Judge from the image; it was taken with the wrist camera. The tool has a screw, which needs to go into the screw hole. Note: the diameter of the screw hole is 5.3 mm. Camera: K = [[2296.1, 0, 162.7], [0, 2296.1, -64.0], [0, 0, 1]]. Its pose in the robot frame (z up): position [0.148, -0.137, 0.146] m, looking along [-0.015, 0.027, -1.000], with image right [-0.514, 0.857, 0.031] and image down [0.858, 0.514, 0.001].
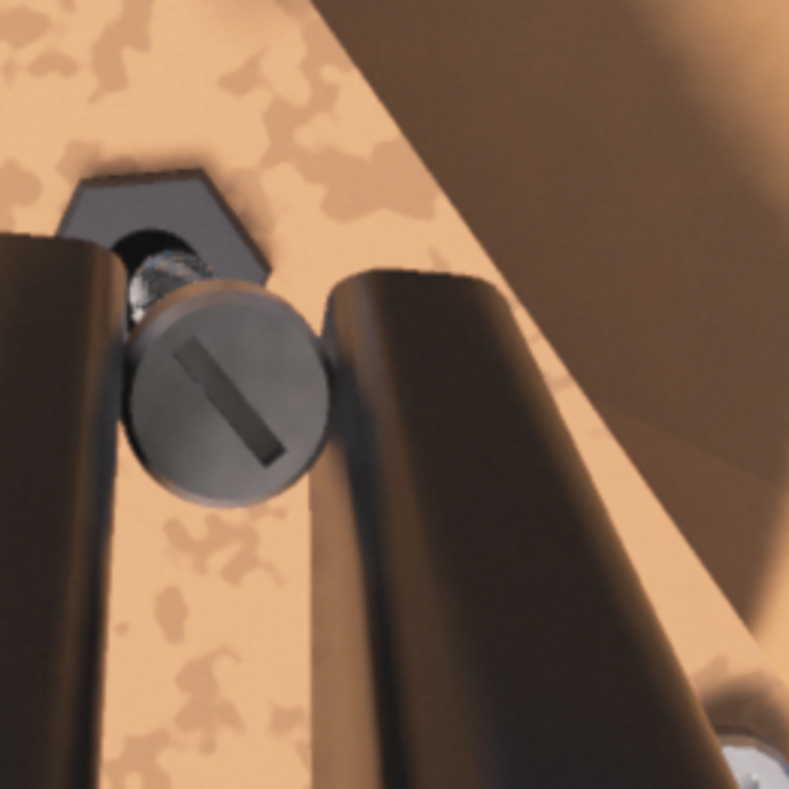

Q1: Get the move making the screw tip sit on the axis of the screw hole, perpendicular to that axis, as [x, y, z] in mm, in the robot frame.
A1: [1.3, 0.0, 0.0]
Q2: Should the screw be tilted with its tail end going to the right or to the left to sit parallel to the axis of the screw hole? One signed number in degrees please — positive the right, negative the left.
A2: -3.2
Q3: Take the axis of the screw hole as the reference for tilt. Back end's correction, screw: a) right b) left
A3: b
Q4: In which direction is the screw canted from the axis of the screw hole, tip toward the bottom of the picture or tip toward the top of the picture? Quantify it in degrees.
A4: Up, 0.9°
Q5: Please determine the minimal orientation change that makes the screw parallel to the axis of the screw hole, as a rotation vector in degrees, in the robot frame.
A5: [3, 1, 0]
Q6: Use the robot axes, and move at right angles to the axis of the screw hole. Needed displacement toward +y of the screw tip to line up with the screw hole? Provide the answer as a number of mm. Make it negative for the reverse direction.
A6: 0
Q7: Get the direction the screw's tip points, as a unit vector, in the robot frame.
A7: [0.02, -0.06, -1.00]
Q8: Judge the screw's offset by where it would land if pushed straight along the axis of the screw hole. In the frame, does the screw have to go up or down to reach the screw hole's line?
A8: It has to go down in the frame.
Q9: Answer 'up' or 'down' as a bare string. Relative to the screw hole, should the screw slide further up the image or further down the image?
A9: down
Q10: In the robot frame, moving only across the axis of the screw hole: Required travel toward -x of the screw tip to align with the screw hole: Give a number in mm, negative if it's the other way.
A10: -1
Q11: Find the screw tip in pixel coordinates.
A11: [173, 295]
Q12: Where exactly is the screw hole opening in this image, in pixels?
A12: [151, 283]
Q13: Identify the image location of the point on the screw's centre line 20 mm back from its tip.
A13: [225, 393]
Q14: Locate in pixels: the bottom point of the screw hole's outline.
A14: [151, 337]
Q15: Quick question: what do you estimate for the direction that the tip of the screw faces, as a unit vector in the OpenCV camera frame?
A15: [-0.09, -0.02, 1.00]
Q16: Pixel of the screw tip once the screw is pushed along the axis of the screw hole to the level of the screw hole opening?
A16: [165, 260]
